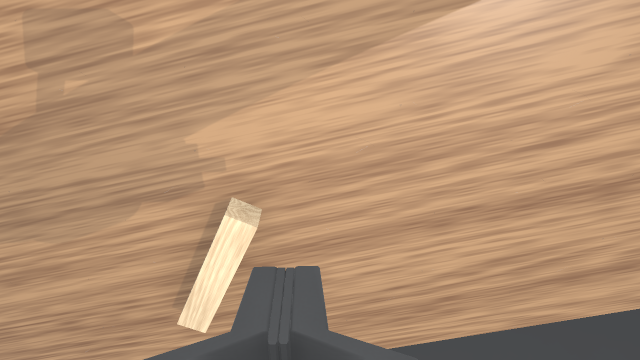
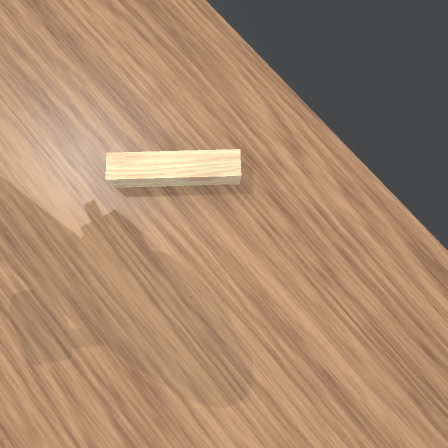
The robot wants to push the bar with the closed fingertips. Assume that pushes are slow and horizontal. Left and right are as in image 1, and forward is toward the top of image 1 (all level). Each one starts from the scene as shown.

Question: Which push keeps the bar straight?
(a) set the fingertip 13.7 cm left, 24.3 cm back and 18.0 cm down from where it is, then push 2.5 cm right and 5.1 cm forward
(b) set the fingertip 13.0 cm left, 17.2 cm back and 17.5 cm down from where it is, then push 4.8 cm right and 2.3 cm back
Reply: (a)

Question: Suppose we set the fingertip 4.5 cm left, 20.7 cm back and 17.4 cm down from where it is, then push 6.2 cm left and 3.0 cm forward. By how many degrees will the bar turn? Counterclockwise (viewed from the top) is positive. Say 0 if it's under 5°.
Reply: -29

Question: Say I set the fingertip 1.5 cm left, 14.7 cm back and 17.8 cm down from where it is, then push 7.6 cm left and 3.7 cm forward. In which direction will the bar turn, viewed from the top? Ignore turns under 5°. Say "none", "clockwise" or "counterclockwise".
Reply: counterclockwise

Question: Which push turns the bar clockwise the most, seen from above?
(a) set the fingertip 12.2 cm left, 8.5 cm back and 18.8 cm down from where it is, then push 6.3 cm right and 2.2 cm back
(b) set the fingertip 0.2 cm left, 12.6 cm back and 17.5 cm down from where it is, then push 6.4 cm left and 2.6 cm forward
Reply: (a)

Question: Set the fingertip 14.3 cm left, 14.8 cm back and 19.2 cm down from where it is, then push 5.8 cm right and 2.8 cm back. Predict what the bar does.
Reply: It slides, and turns counterclockwise by about 35° (seen from above).

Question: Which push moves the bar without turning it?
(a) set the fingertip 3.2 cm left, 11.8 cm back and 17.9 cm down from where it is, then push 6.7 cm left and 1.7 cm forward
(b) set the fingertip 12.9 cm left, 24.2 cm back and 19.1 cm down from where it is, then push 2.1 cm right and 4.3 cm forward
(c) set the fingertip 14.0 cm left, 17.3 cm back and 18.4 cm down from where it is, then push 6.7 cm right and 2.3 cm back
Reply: (b)

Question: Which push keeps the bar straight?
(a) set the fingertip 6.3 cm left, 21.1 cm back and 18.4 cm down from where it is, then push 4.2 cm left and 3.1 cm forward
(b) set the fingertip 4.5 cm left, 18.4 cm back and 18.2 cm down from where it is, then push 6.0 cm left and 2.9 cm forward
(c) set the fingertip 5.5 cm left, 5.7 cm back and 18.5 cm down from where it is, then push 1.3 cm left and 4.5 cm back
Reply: (c)
